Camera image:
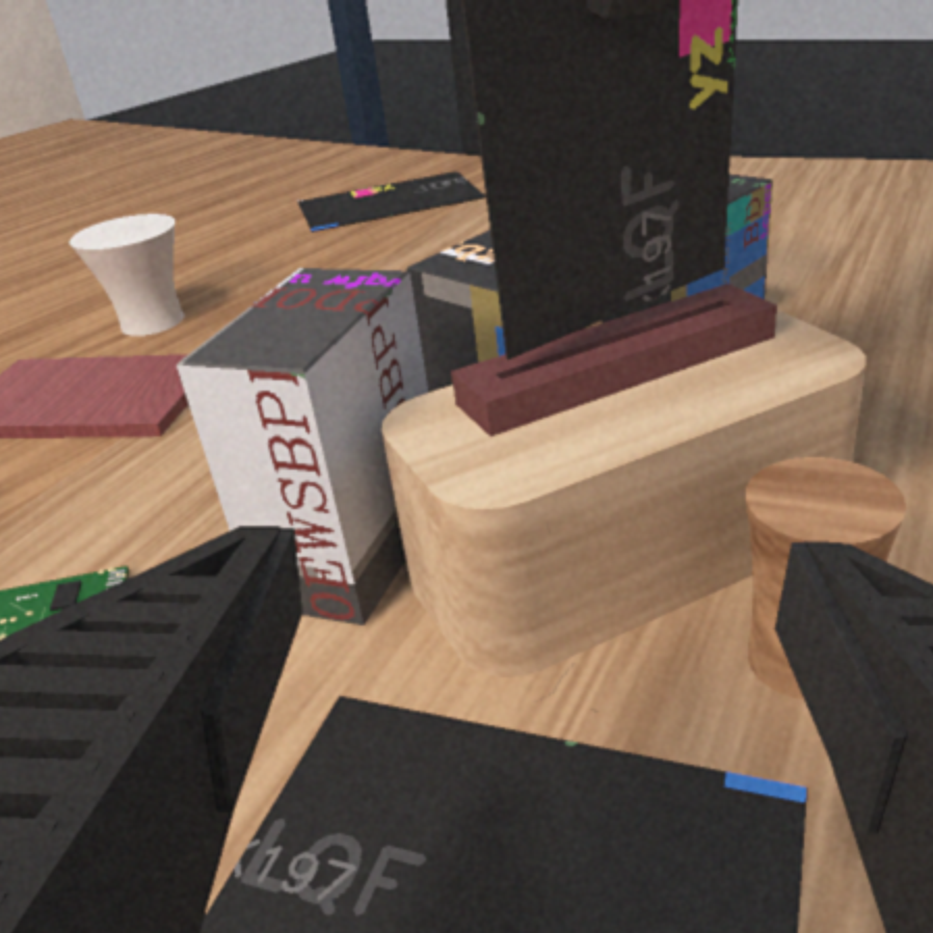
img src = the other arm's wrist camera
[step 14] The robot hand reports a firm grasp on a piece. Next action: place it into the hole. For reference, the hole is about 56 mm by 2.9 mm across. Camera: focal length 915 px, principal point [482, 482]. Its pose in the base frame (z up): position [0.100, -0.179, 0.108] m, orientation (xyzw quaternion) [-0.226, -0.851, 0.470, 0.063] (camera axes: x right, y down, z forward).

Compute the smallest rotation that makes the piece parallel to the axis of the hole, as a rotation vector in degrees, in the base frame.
[5, -4, 0]

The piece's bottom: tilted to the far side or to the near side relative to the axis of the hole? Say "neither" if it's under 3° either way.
far side

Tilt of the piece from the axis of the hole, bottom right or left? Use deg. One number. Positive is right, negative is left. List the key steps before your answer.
Bottom at [620, 312]
50 mm back along its center line: [612, 52]
If it were straight, that would be at [613, 44]
The difference has a component of 1.5 px left
At about 5.91 px/mm, that's 1.5 / 5.91 = 0.3 mm
Its rear end leans asin(0.3 / 50) = 0° that way
=> 0

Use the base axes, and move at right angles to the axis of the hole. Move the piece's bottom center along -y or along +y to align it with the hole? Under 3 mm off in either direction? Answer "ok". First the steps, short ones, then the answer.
Move right ≈ -0.5 mm, along [-0.84, 0.54, 0.00]
Move to the far side ≈ -1.6 mm, along [-0.54, -0.84, 0.00]
y: -0.5 × 0.54 + -1.6 × -0.84 = 1.1 mm
=> ok

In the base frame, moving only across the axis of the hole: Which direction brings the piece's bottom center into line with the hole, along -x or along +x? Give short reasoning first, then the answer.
Move right ≈ -0.5 mm, along [-0.84, 0.54, 0.00]
Move to the far side ≈ -1.6 mm, along [-0.54, -0.84, 0.00]
x: -0.5 × -0.84 + -1.6 × -0.54 = 1.3 mm
=> +x

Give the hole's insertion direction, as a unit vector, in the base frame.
[0.00, 0.00, -1.00]

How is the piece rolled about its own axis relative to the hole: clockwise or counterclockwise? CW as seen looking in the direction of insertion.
counterclockwise

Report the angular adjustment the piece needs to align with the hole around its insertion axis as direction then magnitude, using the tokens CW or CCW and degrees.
CW 3

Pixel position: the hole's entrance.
[618, 337]

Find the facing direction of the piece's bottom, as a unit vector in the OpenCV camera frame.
[0.12, 0.76, 0.64]

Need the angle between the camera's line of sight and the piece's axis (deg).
60°

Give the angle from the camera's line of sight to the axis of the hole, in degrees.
65°

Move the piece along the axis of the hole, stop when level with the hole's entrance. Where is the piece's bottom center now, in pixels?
[620, 334]
